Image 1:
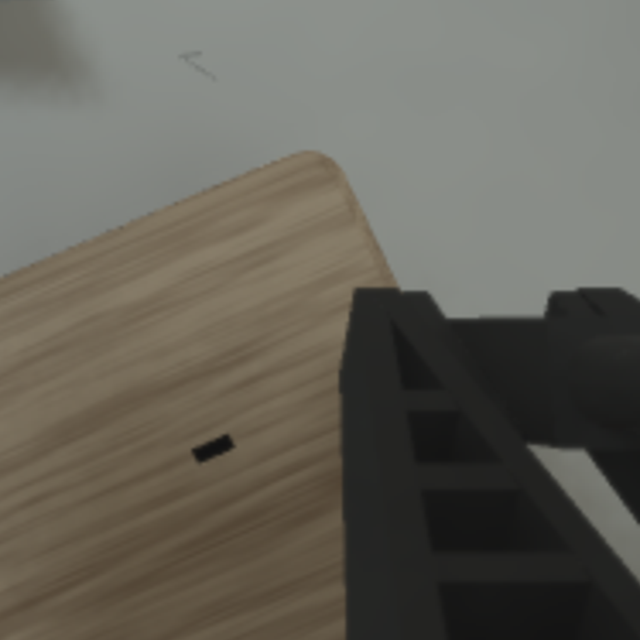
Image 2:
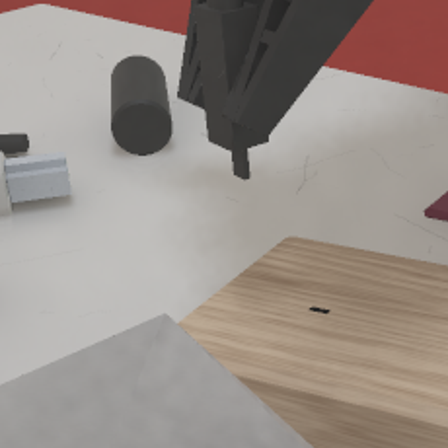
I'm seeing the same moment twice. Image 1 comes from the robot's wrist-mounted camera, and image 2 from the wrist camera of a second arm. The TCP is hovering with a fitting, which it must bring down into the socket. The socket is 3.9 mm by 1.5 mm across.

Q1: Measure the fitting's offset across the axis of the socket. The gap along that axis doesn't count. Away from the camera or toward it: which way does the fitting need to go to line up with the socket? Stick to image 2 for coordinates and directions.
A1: toward

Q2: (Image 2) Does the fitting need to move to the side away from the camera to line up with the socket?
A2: No

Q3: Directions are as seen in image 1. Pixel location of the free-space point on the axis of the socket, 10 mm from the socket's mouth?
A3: (242, 458)

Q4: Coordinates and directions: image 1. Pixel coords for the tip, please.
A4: (414, 368)

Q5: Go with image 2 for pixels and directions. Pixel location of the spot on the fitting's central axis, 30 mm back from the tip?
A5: (225, 6)

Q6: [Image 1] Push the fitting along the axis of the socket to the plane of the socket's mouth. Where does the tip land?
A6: (305, 361)

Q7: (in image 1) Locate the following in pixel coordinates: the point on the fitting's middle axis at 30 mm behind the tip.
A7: (621, 382)

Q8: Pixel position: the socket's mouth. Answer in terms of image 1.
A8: (213, 448)

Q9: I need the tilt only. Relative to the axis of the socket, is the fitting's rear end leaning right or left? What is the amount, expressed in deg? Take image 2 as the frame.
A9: 0 deg

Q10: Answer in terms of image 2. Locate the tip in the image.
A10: (241, 176)

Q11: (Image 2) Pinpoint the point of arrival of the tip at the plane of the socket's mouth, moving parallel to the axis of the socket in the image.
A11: (254, 308)

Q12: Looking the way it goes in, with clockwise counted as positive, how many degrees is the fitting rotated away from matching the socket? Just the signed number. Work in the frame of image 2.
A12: +23

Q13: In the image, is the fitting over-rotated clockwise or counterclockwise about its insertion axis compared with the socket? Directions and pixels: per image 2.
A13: clockwise

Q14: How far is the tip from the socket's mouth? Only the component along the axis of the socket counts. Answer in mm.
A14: 26.3 mm

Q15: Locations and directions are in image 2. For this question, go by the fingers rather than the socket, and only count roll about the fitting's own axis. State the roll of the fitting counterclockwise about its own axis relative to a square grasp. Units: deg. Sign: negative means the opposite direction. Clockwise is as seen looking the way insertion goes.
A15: 0

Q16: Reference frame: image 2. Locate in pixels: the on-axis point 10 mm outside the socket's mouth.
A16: (316, 261)

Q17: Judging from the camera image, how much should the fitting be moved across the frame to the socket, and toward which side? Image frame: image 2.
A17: 11.8 mm toward the right

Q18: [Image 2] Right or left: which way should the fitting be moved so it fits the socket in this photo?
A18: right

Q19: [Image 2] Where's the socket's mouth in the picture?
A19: (319, 310)

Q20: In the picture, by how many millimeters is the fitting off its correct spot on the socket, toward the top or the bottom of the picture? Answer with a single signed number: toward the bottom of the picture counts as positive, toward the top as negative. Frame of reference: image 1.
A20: -9.5 mm

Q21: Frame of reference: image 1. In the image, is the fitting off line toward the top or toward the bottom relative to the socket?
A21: Toward the top

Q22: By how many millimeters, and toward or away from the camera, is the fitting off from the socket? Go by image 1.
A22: 7.5 mm away from the camera.

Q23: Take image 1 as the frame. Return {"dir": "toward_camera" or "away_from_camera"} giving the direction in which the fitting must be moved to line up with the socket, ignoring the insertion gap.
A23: {"dir": "toward_camera"}
